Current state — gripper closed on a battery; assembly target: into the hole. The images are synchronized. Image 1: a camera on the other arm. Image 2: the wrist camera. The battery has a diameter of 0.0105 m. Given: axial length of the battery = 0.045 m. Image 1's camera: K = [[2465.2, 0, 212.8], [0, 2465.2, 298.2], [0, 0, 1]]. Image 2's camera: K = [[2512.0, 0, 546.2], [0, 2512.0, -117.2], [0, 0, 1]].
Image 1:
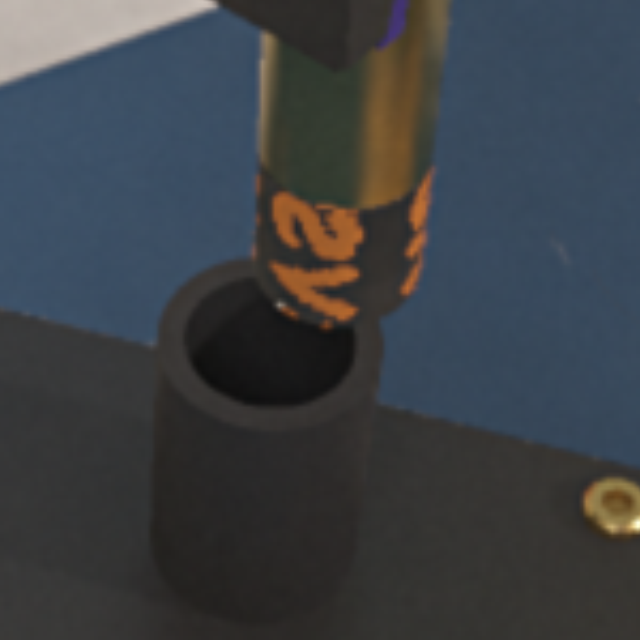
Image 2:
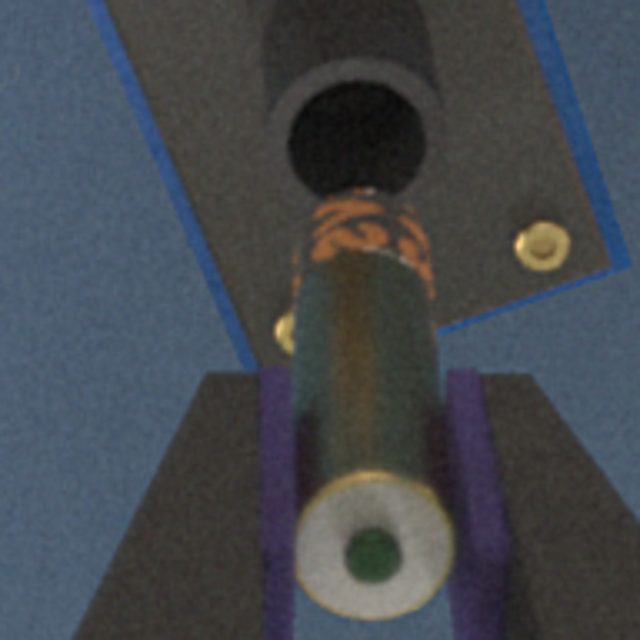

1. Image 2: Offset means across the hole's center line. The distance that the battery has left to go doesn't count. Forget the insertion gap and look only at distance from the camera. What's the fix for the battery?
Move it toward the camera.

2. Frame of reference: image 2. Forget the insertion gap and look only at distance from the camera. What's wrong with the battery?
Too far from the camera.

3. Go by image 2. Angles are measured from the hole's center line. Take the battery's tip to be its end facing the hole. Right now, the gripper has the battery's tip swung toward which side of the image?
Right

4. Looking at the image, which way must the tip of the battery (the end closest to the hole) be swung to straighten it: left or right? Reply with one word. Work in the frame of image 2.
left
